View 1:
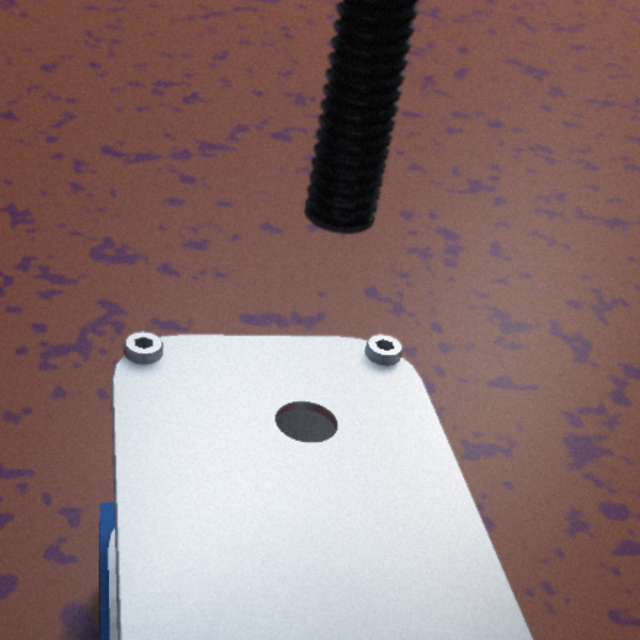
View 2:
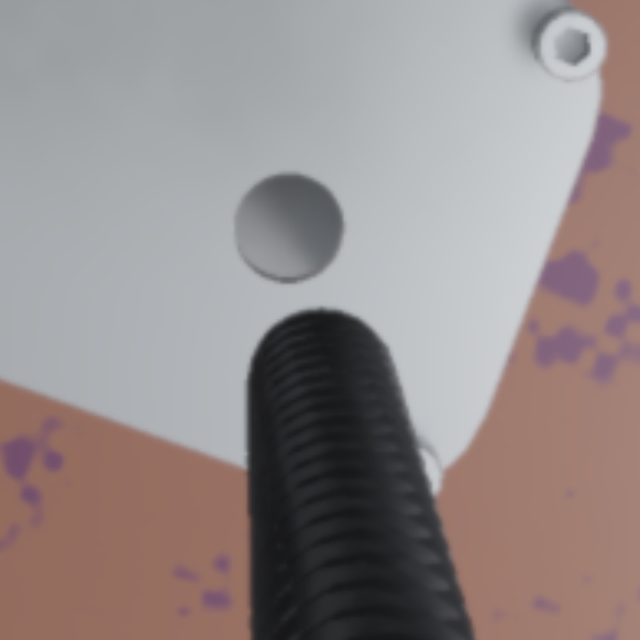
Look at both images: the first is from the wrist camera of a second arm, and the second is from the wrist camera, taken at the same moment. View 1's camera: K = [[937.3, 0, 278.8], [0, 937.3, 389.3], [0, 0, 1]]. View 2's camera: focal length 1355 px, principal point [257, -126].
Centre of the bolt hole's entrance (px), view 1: [306, 421]
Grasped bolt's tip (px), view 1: [338, 217]
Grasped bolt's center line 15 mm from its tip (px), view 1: [358, 111]
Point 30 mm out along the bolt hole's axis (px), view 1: [337, 259]
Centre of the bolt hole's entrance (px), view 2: [288, 228]
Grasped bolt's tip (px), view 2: [320, 378]
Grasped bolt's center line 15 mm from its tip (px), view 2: [337, 487]
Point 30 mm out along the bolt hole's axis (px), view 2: [305, 350]
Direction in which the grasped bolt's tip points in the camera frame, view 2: [-0.02, -0.02, 1.00]
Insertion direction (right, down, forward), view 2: [-0.02, -0.02, 1.00]
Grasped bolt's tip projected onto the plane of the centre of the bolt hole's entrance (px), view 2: [296, 222]
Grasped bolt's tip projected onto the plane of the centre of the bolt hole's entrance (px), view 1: [301, 419]
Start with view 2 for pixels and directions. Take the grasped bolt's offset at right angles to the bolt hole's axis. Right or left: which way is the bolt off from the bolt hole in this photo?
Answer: It's off to the right.
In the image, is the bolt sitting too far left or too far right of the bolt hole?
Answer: Right
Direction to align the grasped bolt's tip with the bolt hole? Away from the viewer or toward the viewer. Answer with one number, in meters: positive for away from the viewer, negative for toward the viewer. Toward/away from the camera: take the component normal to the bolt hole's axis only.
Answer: 0.000
